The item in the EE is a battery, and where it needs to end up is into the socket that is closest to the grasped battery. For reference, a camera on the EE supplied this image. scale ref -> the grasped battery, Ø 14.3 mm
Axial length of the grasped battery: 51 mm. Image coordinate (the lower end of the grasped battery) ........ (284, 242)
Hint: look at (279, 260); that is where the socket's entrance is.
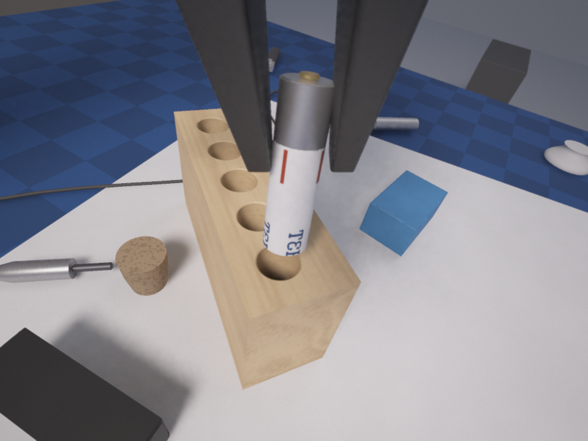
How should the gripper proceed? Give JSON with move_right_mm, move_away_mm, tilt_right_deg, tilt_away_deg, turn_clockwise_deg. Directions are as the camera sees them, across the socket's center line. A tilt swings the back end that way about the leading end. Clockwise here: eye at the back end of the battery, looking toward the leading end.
{"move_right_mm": -0.7, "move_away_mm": -1.1, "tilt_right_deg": 2, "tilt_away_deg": -12, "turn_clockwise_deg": 0}
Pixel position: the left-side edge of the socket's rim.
(257, 256)
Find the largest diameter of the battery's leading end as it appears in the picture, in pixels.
44
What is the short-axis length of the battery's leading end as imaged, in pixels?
26
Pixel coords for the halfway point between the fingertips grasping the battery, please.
(300, 160)
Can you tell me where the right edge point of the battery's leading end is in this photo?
(306, 246)
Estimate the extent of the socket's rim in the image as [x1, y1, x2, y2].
[256, 243, 301, 279]
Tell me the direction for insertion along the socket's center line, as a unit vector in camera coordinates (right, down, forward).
[-0.14, 0.70, 0.70]
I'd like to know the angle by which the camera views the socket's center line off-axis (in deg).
38
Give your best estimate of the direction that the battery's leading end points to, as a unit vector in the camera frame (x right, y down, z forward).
[-0.13, 0.83, 0.54]
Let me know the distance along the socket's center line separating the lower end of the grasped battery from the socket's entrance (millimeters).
8.5
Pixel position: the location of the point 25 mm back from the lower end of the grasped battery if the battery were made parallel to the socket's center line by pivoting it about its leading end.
(295, 183)
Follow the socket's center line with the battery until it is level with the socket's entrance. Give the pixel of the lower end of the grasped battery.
(281, 258)
